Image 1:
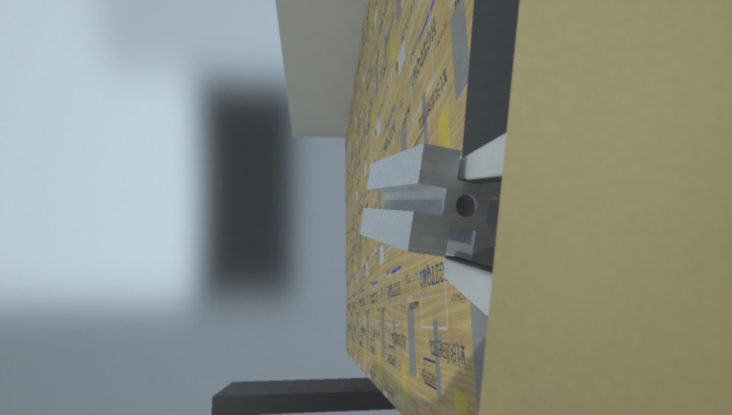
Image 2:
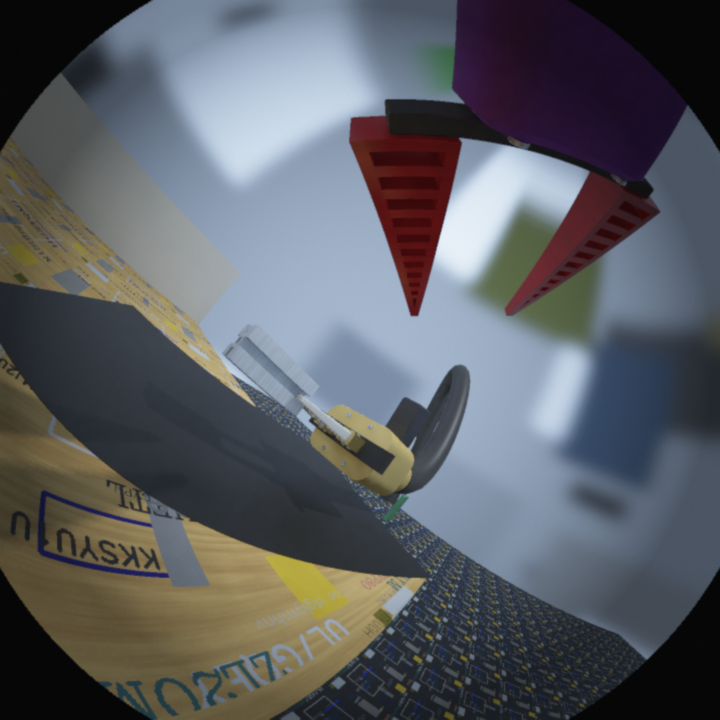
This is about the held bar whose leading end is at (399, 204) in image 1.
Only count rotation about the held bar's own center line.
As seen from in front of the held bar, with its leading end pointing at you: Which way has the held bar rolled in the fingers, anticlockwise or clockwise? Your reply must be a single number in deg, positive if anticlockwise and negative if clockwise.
+3

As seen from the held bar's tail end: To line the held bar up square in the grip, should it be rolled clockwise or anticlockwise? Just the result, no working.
Anticlockwise

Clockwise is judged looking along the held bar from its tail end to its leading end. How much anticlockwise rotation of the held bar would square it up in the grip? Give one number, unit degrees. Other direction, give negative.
+3
